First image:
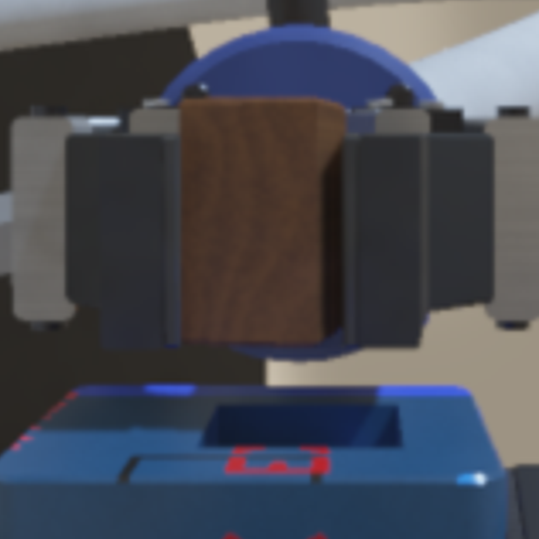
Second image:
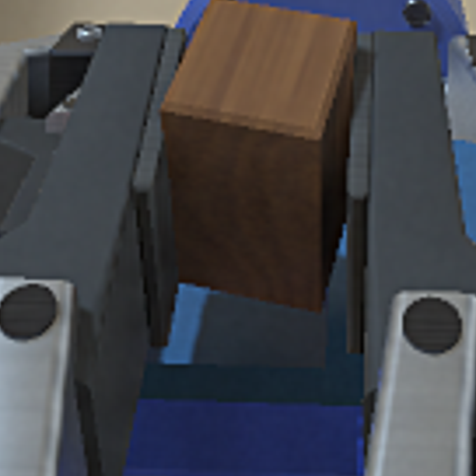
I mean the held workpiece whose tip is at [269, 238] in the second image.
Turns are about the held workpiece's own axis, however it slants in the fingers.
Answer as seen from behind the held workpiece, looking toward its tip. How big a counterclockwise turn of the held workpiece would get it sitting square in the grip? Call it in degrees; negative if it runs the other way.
11
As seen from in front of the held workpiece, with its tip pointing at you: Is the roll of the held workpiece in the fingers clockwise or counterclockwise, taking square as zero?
counterclockwise
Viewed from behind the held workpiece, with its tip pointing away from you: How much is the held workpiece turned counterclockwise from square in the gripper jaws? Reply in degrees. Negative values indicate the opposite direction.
-11
